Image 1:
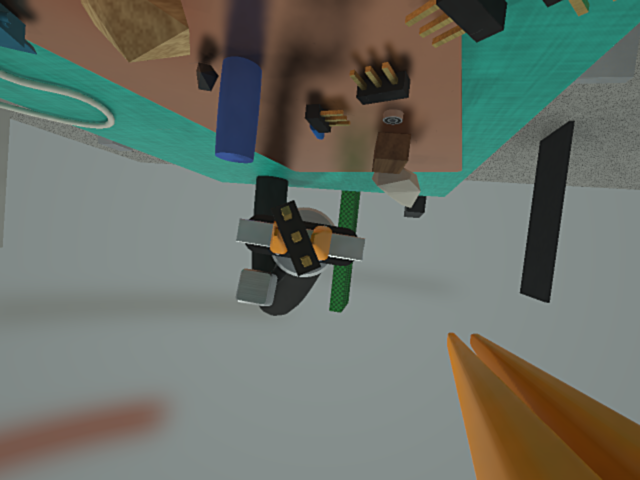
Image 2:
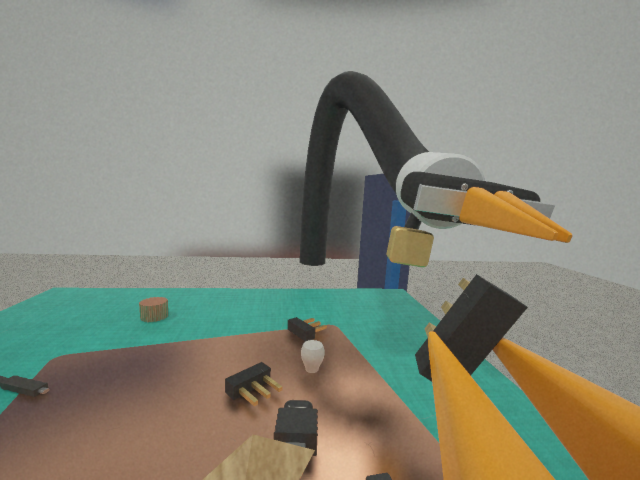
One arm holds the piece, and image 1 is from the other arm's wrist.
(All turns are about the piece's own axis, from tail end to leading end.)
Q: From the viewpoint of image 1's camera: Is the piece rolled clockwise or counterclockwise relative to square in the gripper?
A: counterclockwise
